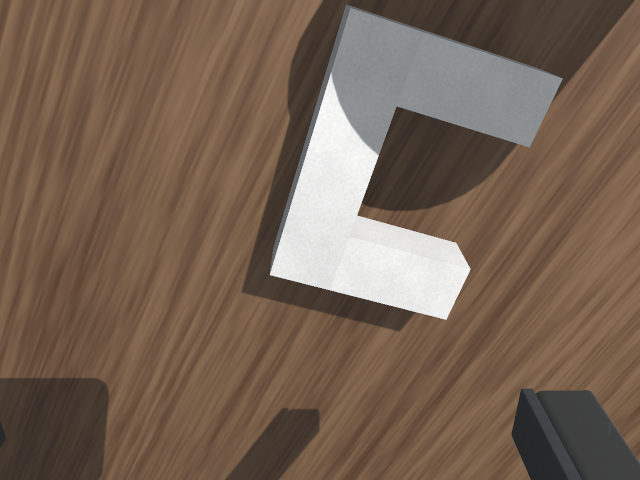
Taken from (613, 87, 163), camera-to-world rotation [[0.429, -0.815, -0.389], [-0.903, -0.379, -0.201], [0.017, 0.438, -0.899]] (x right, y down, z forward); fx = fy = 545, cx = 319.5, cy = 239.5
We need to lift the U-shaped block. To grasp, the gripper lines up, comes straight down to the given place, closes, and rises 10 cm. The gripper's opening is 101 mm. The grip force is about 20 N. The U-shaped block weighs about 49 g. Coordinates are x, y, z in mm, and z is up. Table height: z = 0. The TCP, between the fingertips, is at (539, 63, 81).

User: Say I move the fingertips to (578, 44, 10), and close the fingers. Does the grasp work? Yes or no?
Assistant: Yes

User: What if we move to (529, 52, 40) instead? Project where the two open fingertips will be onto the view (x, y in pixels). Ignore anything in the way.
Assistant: (109, 344) and (475, 342)

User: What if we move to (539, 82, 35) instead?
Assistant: (16, 265) and (398, 264)

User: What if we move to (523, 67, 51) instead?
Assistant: (30, 367) and (426, 365)

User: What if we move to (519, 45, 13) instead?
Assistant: (149, 324) and (456, 323)

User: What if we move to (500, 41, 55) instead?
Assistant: (103, 469) and (469, 465)
